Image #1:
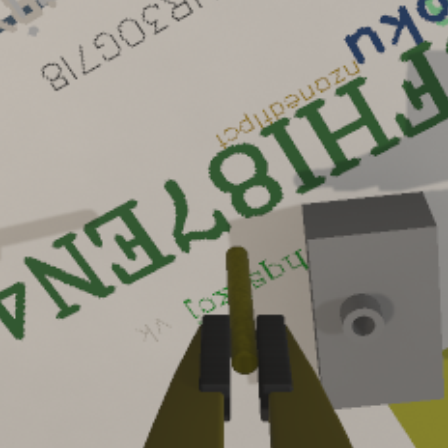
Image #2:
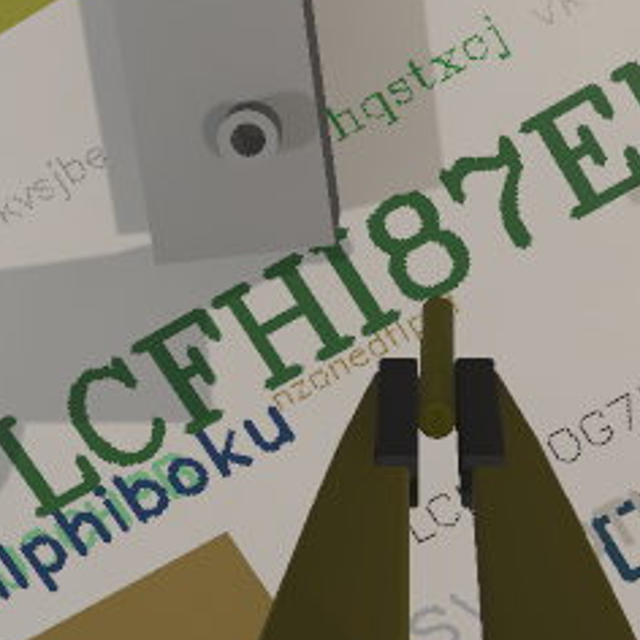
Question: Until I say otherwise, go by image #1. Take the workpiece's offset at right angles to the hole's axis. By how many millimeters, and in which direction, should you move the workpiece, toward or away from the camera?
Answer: 30 mm away from the camera
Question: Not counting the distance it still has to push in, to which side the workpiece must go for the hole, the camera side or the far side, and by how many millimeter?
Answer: To the far side, 30 mm.
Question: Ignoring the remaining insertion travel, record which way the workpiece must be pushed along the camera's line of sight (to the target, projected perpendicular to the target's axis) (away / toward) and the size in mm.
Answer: Away, 30 mm
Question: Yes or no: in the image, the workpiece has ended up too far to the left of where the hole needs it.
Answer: Yes
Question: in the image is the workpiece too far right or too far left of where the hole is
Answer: too far left
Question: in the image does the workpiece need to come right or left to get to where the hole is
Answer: right
